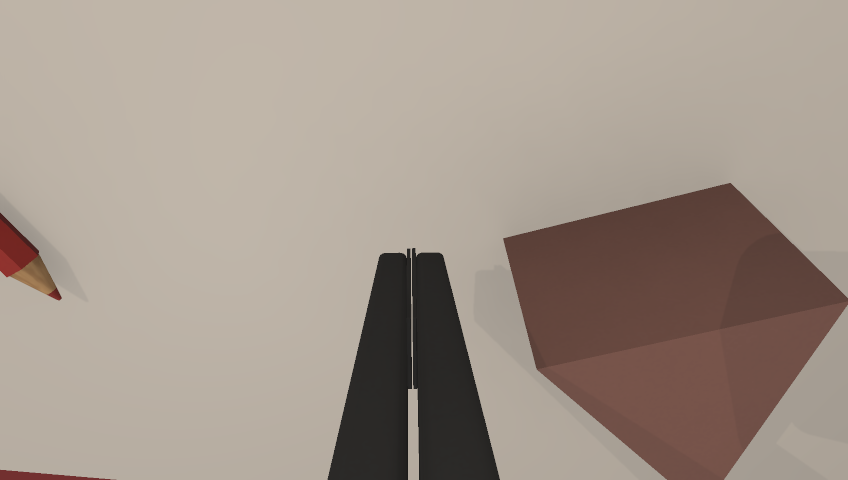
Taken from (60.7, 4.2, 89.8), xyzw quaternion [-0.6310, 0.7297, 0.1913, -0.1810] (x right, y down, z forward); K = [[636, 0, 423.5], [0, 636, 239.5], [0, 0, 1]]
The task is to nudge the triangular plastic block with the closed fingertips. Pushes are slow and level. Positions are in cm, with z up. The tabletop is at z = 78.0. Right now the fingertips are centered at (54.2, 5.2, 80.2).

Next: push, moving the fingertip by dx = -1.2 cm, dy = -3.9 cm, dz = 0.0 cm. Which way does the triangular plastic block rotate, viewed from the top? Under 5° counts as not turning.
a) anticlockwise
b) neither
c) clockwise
c
